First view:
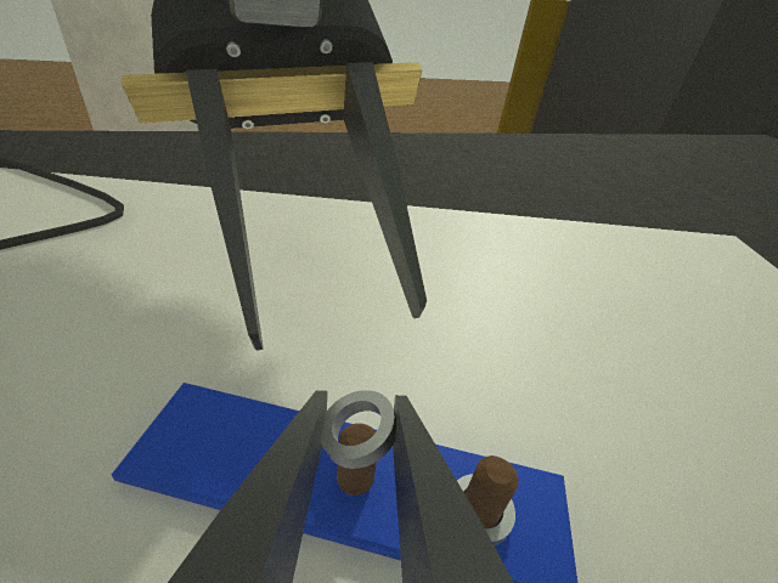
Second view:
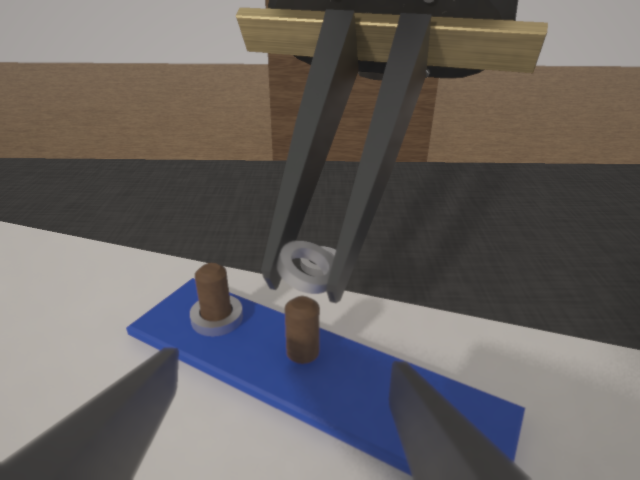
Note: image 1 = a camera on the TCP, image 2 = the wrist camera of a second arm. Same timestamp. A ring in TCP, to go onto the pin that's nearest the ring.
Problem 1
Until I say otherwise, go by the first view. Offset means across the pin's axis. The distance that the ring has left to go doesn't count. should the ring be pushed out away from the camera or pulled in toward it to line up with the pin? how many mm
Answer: pushed out away from the camera, 4.2 mm
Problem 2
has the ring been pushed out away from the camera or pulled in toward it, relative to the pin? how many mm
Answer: pulled in toward the camera, 4.2 mm
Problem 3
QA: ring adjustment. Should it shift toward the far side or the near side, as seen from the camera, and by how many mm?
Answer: Far side, 4.2 mm
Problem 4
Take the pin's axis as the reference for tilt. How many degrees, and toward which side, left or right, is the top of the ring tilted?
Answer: 21.2 degrees, left
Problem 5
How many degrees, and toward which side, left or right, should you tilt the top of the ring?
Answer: 21.2 degrees, right
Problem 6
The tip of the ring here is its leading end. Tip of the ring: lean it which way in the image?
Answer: Left
